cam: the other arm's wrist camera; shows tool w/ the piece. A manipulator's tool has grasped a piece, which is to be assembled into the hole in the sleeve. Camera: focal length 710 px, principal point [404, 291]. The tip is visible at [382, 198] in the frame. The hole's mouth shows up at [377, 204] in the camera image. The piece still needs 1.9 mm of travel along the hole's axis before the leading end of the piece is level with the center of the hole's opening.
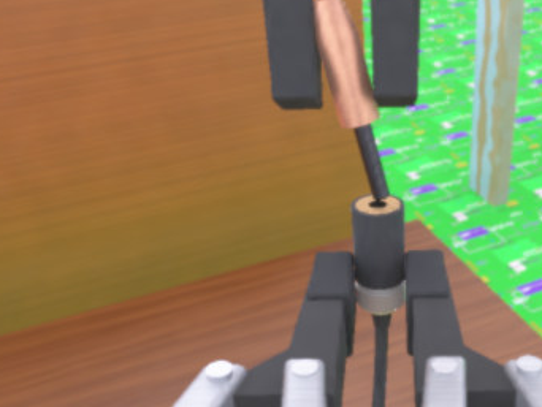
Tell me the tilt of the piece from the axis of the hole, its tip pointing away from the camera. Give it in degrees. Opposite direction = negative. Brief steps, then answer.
If it were straight, the piece would be seen about 66° from end-on
It's seen about 70° from end-on
Its tail end leans 70 - 66 = 4° farther from the camera, so its tip points closer to the camera
Final answer: -4

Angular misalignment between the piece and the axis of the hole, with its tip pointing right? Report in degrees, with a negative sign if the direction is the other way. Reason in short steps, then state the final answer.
Tip at [382, 198]
30 mm back along its center line: [344, 64]
If it were straight, that would be at [377, 61]
The difference has a component of 33.3 px left
At about 4.95 px/mm, that's 33.3 / 4.95 = 6.7 mm
Its tail end leans asin(6.7 / 30) = 13° that way, so its tip points right
Final answer: 13
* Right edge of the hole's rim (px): [387, 204]
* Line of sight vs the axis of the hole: 65°
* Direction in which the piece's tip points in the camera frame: [0.24, 0.85, 0.47]
